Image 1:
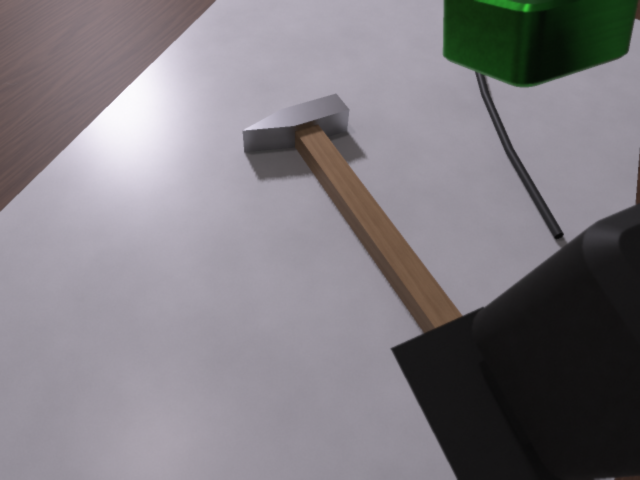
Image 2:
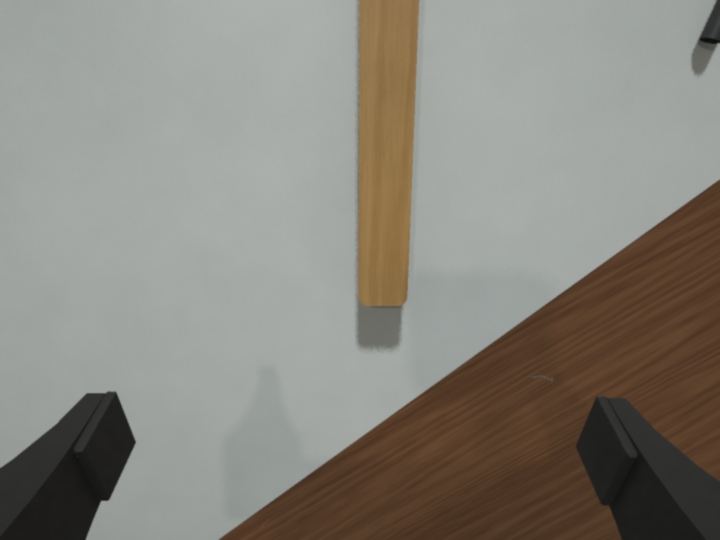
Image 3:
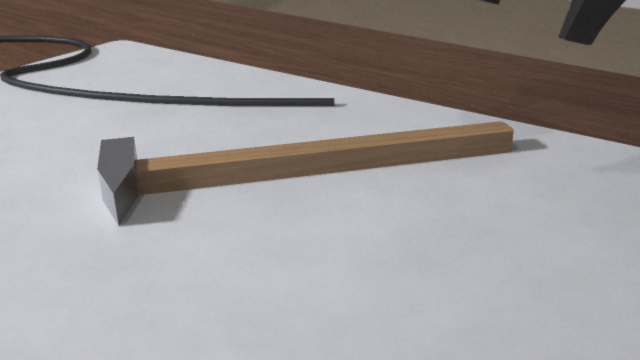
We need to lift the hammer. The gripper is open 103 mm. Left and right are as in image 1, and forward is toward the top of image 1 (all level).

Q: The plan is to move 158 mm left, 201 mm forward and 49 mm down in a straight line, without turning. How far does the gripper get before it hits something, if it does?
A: All the way
